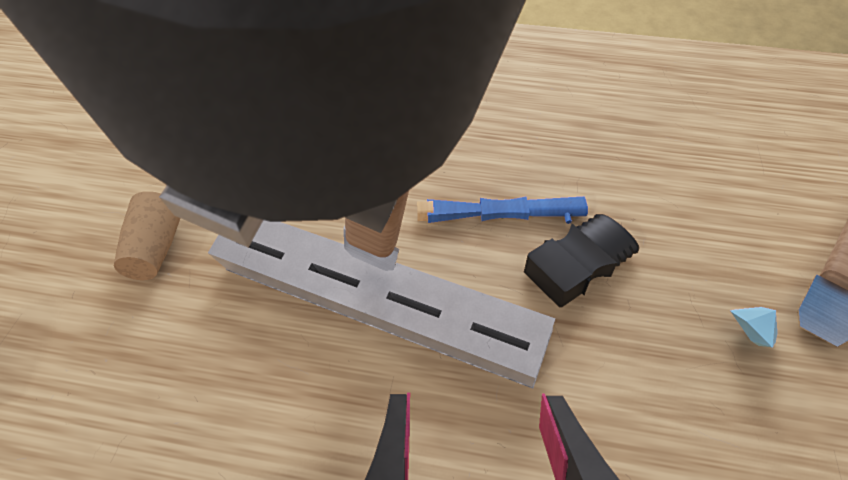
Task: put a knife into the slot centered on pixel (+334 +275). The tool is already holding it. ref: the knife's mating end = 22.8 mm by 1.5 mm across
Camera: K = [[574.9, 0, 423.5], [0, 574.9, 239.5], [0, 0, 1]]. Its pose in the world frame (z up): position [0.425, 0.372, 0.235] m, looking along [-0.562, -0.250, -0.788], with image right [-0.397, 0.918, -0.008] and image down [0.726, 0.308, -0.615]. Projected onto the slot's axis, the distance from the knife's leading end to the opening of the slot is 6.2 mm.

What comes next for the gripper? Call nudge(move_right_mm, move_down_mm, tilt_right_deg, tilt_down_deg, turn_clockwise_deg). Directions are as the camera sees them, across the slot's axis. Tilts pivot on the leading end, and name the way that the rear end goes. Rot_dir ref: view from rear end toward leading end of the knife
nudge(-17.1, 2.6, -13, -6, 0)
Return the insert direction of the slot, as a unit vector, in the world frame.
[-0.26, 0.00, -0.97]
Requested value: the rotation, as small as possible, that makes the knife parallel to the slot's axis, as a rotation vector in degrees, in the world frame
[14, 0, -4]
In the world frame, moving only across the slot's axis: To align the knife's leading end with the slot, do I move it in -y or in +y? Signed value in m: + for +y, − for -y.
-0.0148
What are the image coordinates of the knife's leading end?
[369, 263]
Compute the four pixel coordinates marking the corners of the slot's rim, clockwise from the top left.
[311, 262], [360, 280], [357, 287], [307, 269]
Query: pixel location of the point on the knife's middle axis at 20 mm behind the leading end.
[370, 249]
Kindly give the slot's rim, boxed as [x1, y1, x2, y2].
[307, 262, 360, 287]
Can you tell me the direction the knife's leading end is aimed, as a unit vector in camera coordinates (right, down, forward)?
[-0.12, 0.31, 0.94]
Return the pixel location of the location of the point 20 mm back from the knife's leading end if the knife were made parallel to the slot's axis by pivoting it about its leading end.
[359, 244]
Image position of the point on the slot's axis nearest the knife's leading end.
[330, 270]
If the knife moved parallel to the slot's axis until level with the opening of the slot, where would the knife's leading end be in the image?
[371, 268]
